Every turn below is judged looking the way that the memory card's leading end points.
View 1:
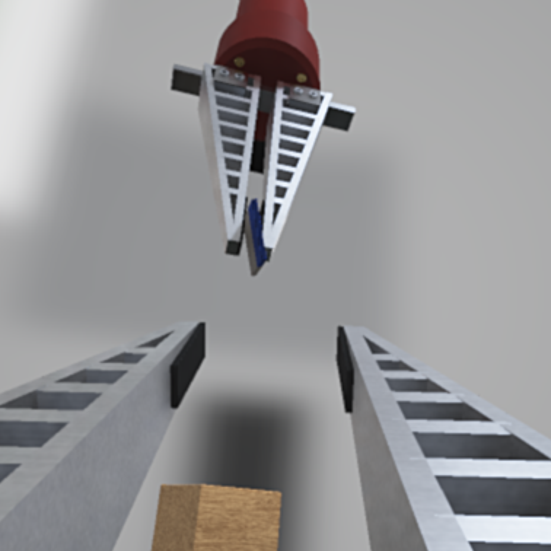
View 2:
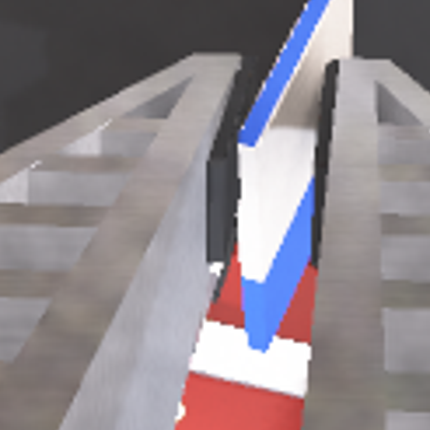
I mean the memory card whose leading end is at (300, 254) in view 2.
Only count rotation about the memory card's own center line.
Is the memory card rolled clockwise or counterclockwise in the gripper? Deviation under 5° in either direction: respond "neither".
clockwise
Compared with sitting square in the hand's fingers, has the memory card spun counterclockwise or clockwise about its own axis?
clockwise
